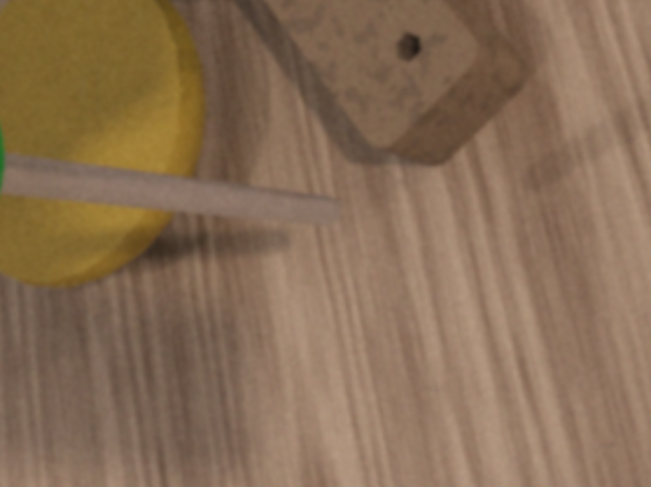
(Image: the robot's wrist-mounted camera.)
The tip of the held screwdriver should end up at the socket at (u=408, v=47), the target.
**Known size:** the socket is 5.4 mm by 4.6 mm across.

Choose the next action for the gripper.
Tilt the held screwdriver's back end 4° toward the top of the picture and 7° further from the camera, pivoting on its tip. Turn it 4° anticlockwise, as seen from its back end. Move the held screwdriver 29 mm toward the top of the picture and 15 mm further from the camera. Then slide it straight in.
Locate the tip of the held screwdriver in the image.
[330, 211]
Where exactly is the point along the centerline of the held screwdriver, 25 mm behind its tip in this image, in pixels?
[240, 201]
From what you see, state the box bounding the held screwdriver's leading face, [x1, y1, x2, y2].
[318, 196, 343, 226]
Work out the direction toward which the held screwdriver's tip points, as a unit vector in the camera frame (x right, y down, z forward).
[0.65, 0.11, 0.75]
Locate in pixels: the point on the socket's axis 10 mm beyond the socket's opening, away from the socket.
[374, 33]
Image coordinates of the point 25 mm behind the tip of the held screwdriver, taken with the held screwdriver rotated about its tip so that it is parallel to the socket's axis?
[227, 182]
